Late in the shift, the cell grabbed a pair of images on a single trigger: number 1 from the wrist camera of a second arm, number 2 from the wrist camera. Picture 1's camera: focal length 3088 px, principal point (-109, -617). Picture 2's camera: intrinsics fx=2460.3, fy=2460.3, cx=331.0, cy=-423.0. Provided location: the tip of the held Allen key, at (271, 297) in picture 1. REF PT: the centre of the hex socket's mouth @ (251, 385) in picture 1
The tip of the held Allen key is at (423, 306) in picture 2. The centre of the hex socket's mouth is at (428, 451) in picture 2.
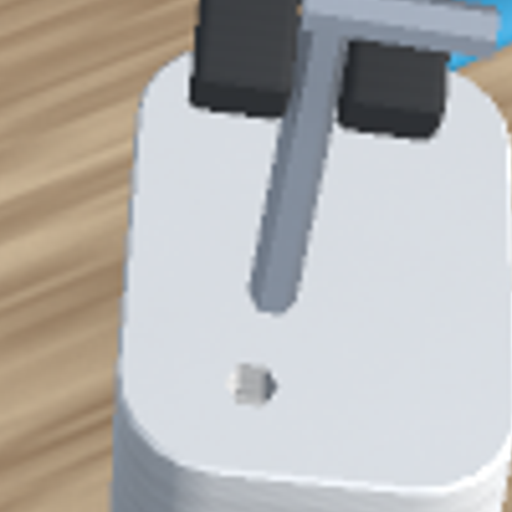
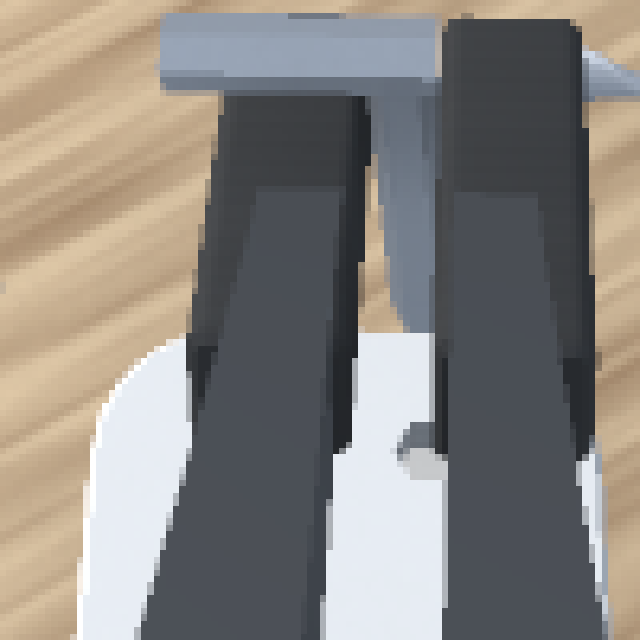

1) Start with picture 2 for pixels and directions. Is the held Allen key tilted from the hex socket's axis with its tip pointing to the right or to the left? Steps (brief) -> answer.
Tip at (423, 306)
30 mm back along its center line: (404, 107)
If it were straight, that would be at (441, 78)
The difference has a component of 33.9 px to the left
At about 17.9 px/mm, that's 33.9 / 17.9 = 1.9 mm
Its top leans asin(1.9 / 30) = 4° that way, so its tip points to the right
=> right
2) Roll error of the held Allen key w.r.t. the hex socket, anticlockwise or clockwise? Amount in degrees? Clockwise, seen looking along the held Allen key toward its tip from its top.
2° clockwise
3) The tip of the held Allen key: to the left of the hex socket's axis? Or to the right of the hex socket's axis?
left
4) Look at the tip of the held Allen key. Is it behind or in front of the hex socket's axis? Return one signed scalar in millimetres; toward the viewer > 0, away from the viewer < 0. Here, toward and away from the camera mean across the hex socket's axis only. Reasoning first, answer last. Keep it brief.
Picture 2: tip at (423, 306), hex socket at (428, 451)
Picture 1: tip at (271, 297), hex socket at (251, 385)
Let g be the gap along the axis, d the offset away from picture 2's camera, and s the offset to the right in picture 2
s ≈ -1.2 mm
In picture 2 it looks 8.8 mm out along the axis: 0.36 g + 0.93 d + 0.01 s = 8.8
In picture 1 it looks 7.3 mm out along the axis: 0.54 g - 0.84 d + 0.04 s = 7.3
Solving: g = 17.7 mm, d = 2.6 mm
=> -2.6
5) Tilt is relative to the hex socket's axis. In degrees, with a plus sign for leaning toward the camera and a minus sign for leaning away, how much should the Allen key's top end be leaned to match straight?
-4°
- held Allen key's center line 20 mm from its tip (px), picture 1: (302, 144)
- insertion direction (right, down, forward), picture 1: [0.02, 0.77, 0.64]
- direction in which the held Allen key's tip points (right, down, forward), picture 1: [-0.05, 0.80, 0.60]
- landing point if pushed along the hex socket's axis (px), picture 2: (415, 413)
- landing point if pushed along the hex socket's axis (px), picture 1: (260, 412)
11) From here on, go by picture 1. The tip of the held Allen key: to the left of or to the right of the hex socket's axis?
right
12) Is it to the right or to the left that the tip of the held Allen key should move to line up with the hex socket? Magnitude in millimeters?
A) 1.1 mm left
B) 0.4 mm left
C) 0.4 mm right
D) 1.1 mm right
A
